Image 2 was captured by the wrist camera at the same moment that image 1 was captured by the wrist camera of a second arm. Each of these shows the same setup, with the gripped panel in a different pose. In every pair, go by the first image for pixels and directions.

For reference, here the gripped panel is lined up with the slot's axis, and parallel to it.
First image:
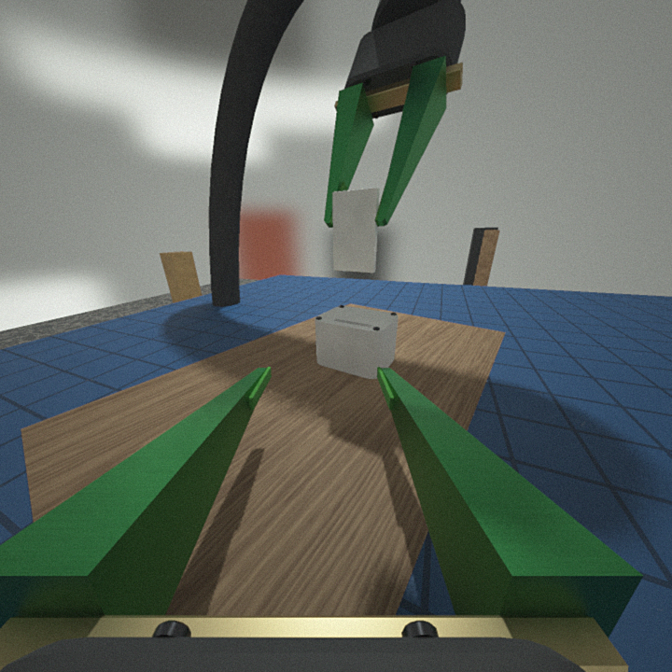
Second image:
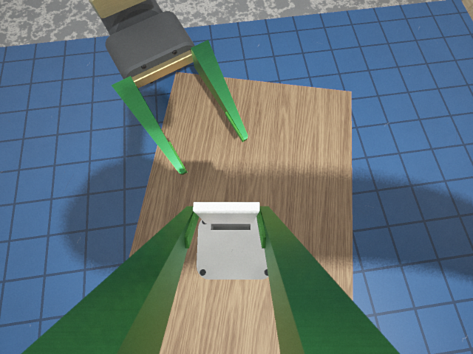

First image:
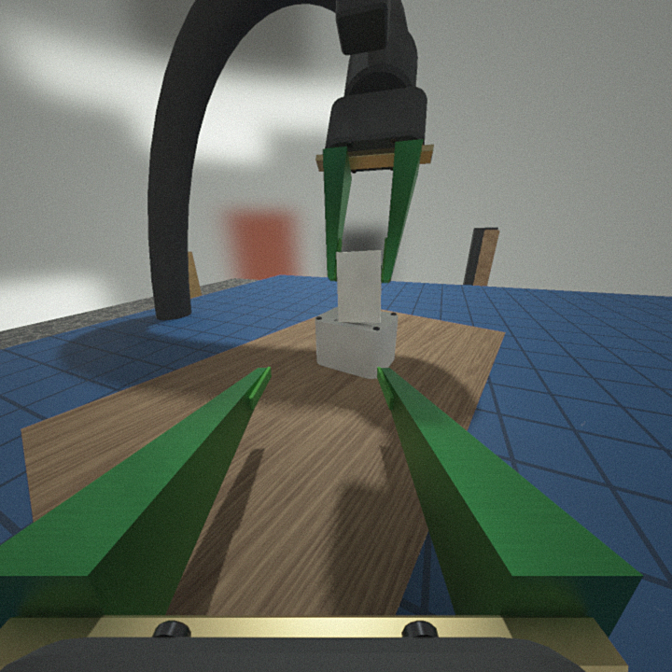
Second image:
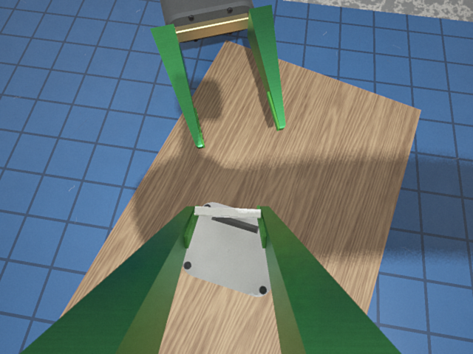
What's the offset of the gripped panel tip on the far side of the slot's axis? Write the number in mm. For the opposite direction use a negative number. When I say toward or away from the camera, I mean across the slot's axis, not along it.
-6
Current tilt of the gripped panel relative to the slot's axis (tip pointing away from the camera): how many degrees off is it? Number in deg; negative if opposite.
-8

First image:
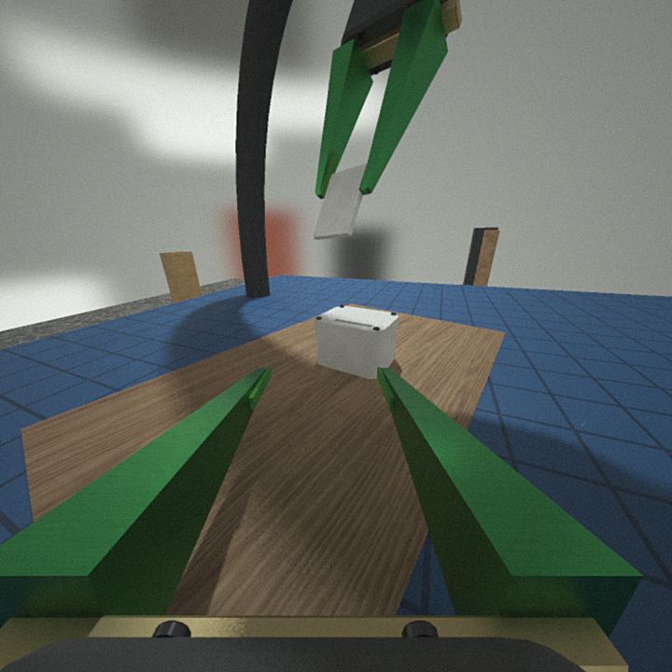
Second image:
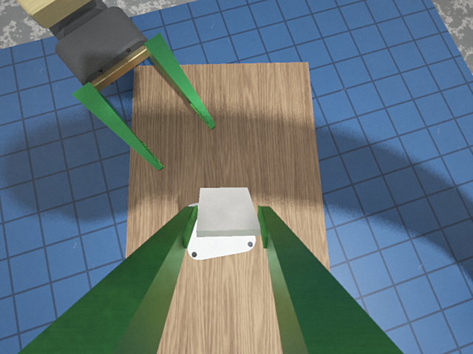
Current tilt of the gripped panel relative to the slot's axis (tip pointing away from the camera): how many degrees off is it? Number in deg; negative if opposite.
-29

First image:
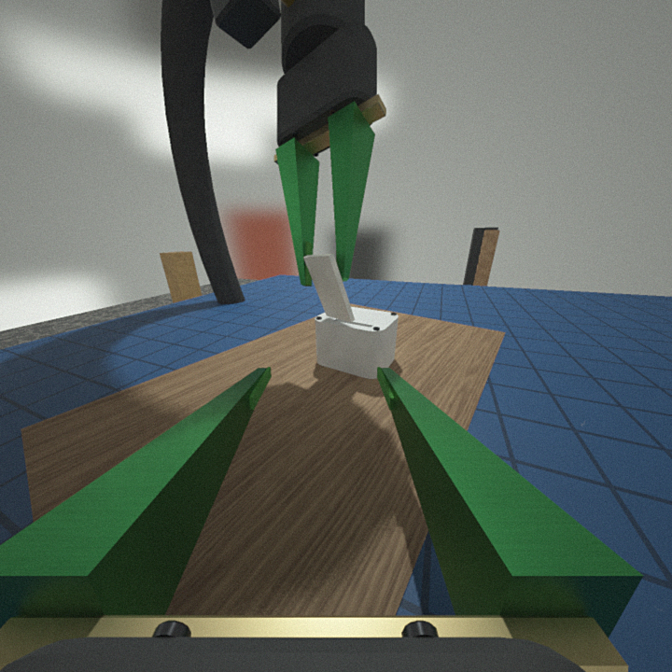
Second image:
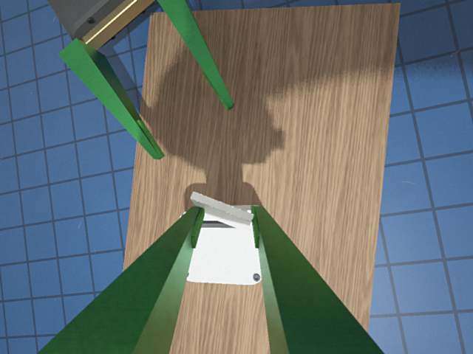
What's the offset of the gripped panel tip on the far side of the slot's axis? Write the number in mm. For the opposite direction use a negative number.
2
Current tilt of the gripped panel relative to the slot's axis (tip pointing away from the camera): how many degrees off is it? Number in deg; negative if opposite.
9

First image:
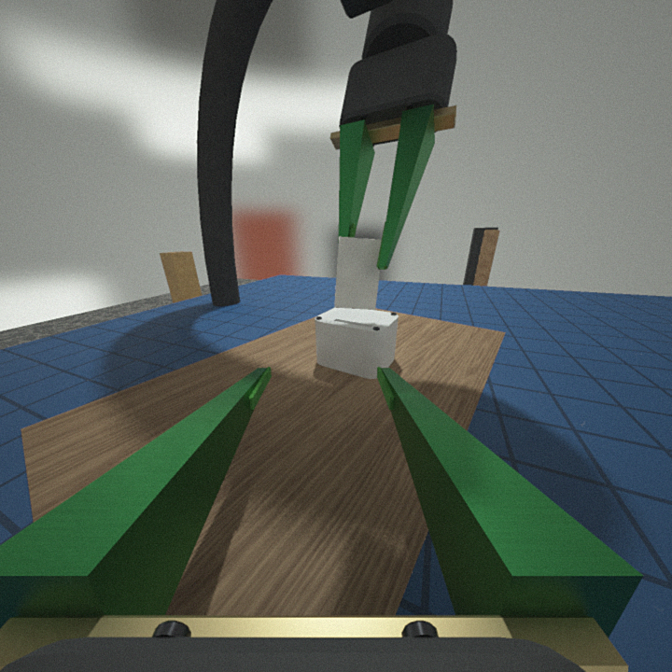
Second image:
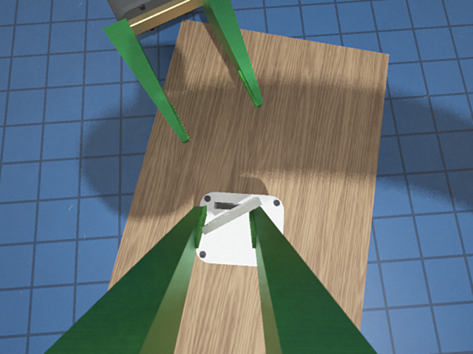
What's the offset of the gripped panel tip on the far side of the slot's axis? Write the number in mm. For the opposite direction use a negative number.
3
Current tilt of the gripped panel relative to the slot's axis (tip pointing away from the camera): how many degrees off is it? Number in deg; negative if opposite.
-5

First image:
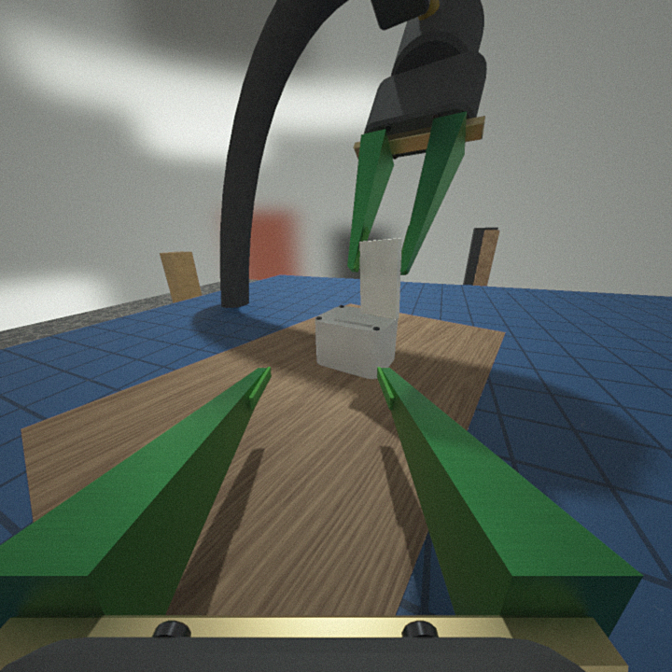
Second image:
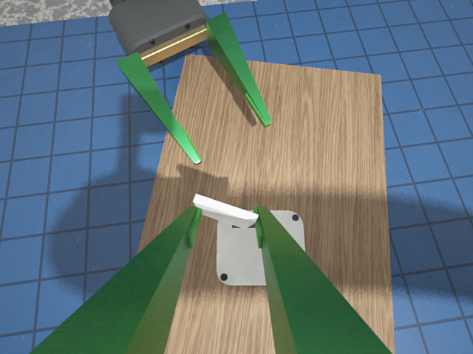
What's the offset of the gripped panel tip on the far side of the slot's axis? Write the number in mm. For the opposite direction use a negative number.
-11
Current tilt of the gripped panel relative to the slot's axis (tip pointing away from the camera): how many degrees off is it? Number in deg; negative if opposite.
-4
